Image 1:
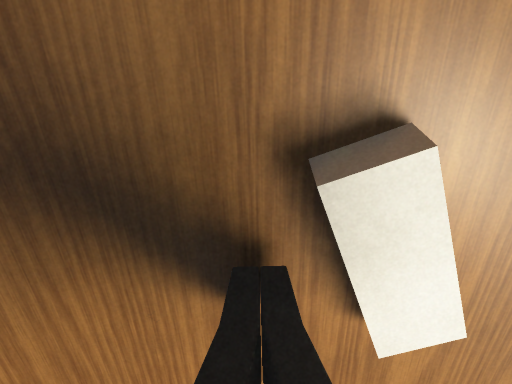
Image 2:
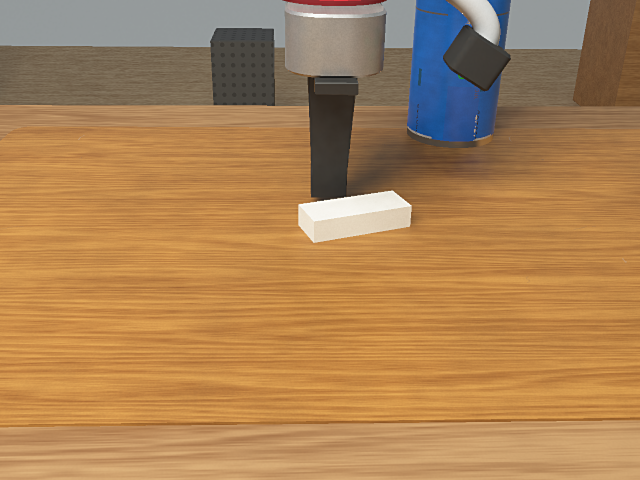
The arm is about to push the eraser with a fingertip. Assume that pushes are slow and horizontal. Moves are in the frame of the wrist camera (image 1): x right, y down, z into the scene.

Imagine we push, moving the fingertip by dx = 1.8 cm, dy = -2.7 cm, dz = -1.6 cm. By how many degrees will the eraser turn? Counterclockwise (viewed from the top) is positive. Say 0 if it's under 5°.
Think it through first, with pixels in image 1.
The push goes from (260, 296) to (343, 193).
In image 1, it goes mostly up.
The center of mass is at (393, 254).
The push's line passes left of the center of mass.
Pushing up, left of the center of mass, turns it clockwise.
Answer: -22
